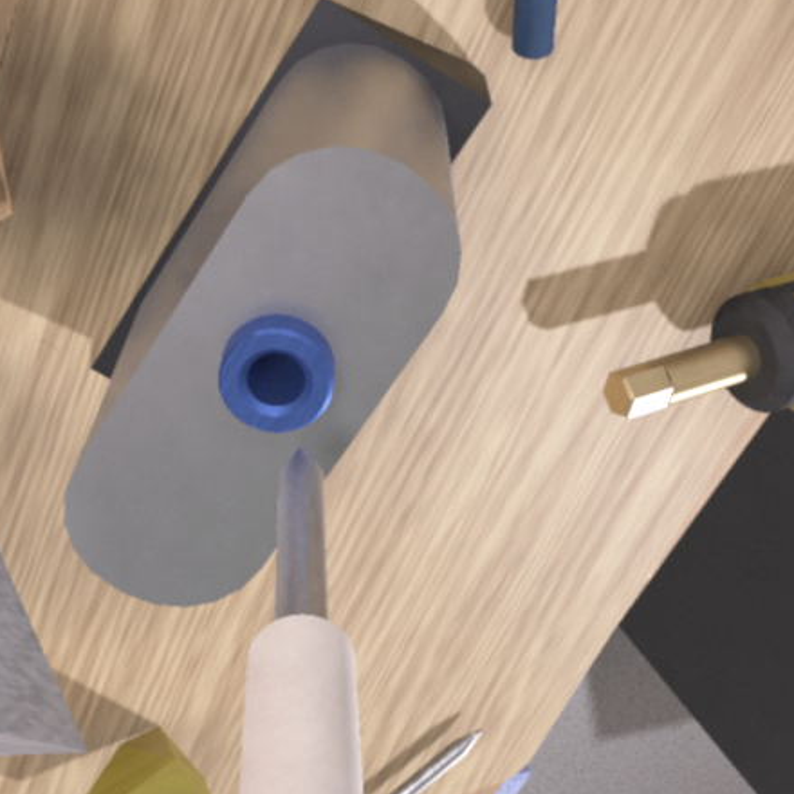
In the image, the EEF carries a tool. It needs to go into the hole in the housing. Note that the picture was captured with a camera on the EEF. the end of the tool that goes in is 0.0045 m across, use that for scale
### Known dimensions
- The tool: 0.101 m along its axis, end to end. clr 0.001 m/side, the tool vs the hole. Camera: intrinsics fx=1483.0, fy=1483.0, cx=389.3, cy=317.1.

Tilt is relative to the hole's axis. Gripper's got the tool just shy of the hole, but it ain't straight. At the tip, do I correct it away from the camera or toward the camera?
Toward
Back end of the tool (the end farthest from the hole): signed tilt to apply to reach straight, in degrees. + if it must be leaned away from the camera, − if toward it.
3.7°
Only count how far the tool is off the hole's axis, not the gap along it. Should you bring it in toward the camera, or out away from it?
In toward the camera
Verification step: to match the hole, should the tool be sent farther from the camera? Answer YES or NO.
NO
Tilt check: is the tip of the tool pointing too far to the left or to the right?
left
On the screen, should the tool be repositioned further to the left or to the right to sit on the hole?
It should be repositioned further to the left.
